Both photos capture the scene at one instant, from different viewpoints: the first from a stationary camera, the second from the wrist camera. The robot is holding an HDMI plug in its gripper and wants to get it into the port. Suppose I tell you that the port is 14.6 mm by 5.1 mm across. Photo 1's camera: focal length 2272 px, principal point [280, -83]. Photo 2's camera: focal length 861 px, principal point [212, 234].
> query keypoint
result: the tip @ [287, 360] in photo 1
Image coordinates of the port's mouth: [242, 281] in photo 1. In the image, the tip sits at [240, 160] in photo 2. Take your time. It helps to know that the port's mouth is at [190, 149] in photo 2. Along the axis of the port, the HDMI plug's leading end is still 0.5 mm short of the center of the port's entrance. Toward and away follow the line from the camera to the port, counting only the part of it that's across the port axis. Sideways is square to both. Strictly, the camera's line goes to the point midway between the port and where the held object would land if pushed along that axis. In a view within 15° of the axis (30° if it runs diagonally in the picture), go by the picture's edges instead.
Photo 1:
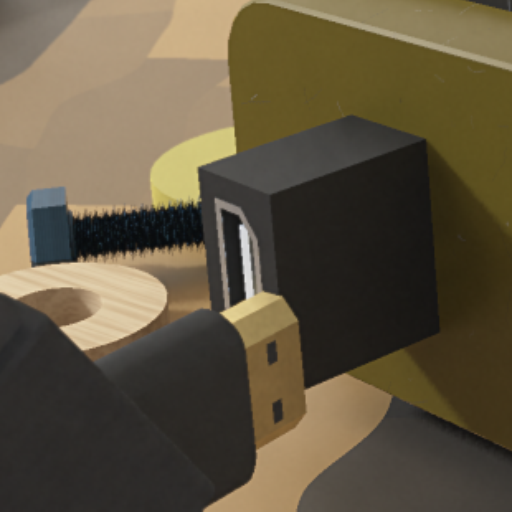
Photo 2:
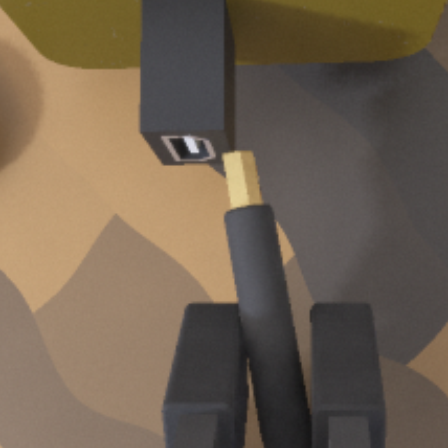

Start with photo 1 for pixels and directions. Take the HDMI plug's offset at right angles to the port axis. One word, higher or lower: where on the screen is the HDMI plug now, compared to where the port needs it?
lower

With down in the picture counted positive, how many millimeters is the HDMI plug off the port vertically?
9.0 mm

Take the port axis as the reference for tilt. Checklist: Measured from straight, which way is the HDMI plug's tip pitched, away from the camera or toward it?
The tip is pitched 9° away from the camera.

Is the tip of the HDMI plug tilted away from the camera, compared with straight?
Yes

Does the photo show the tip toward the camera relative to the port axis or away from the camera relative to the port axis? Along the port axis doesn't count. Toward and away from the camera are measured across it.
toward

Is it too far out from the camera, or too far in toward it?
Too far in toward the camera, 3.4 mm.

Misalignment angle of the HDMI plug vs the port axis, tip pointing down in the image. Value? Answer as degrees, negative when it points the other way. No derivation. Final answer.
-4

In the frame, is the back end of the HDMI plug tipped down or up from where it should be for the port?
down
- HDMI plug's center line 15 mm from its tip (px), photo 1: [181, 419]
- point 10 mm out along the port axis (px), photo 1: [161, 311]
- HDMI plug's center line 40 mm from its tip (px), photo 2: [284, 411]
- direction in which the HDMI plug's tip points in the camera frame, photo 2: [-0.16, -0.97, 0.16]
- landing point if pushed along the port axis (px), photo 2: [240, 157]
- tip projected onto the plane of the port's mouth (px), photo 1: [291, 359]
